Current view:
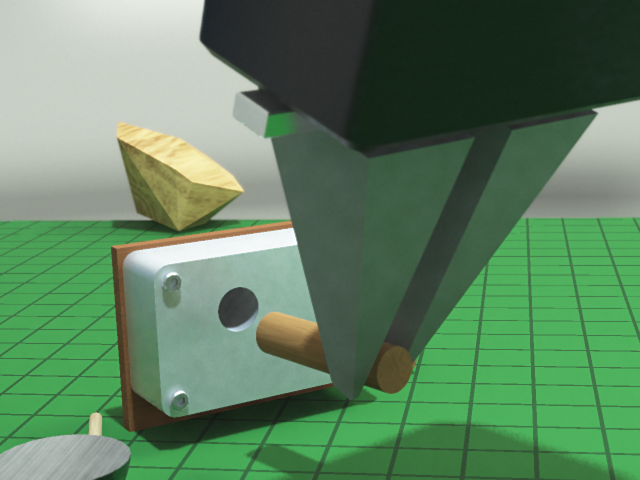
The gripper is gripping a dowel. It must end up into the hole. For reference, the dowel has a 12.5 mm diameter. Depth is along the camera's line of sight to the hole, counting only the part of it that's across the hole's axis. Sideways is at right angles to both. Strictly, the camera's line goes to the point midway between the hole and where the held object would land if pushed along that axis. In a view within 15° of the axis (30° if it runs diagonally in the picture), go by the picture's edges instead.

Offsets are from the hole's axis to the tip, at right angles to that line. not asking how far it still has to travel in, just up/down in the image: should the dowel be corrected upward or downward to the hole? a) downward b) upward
b
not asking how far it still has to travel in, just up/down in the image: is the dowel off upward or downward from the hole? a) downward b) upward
a
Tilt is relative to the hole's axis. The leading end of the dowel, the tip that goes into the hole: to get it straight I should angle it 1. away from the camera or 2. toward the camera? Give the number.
1
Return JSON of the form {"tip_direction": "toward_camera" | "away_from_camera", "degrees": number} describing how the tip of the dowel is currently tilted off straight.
{"tip_direction": "toward_camera", "degrees": 8}
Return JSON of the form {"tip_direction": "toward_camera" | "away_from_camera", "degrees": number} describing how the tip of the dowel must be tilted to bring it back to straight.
{"tip_direction": "away_from_camera", "degrees": 8}
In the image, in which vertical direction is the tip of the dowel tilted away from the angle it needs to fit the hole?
Down
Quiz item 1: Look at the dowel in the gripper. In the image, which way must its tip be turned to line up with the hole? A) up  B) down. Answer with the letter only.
A
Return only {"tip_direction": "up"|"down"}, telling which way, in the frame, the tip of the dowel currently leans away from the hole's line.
{"tip_direction": "down"}
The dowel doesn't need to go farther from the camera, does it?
Yes, it does.
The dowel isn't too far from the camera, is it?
No, it isn't.
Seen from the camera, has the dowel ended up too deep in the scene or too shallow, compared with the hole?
Too shallow
